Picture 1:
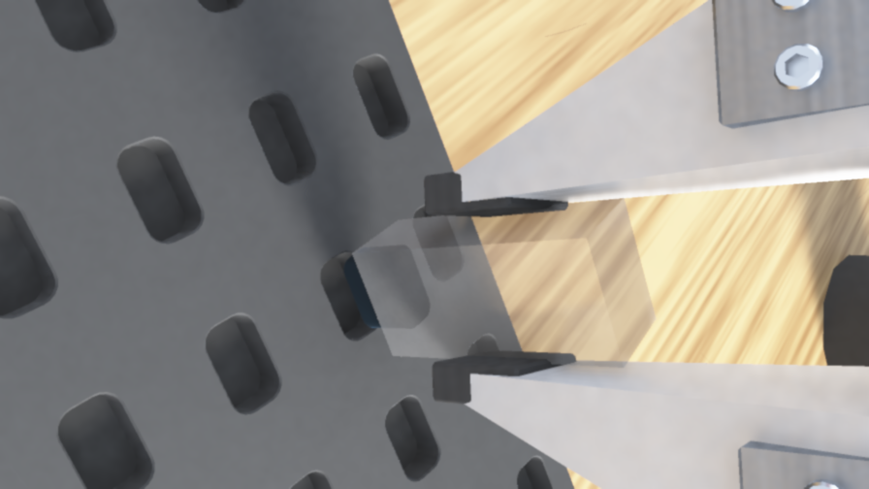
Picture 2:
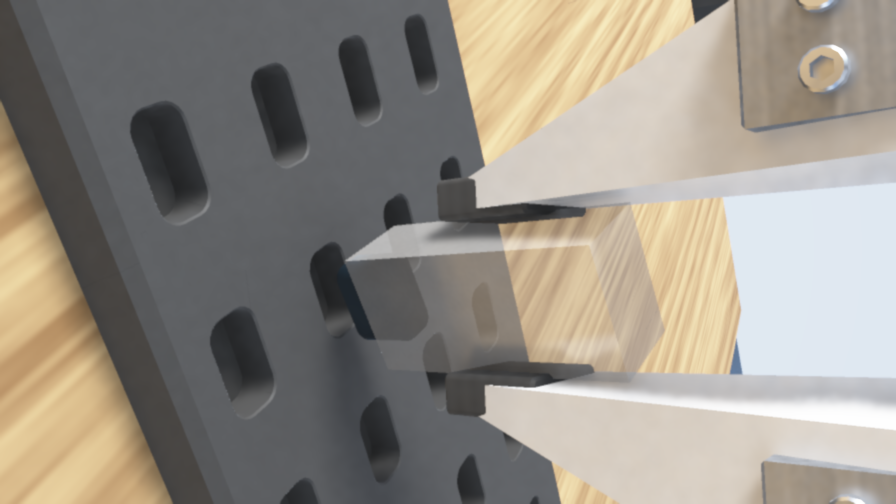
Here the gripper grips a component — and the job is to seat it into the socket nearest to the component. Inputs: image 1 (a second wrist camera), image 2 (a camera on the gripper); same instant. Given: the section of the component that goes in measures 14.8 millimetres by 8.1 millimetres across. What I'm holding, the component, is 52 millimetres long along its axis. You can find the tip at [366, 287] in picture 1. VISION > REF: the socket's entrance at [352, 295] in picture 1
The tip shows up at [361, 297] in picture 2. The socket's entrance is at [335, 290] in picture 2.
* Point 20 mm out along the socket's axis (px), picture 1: [417, 293]
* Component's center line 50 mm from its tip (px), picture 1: [609, 281]
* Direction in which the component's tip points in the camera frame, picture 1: [-0.78, 0.06, 0.63]
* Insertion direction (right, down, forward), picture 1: [-0.66, 0.07, 0.75]
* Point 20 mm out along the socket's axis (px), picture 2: [430, 288]
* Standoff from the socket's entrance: 5.4 mm
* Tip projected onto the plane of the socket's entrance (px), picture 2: [337, 297]
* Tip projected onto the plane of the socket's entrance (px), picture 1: [350, 288]

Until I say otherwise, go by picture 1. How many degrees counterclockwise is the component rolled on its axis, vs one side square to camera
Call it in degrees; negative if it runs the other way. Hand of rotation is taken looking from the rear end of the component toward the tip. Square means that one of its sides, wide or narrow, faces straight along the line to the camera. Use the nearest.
28

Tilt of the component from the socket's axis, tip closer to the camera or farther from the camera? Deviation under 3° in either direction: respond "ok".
Closer

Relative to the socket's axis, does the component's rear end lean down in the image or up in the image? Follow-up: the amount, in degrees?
Down, 1°

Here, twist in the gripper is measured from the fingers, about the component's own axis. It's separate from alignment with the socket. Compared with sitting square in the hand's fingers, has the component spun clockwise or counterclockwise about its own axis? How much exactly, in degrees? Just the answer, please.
Counterclockwise, 26°
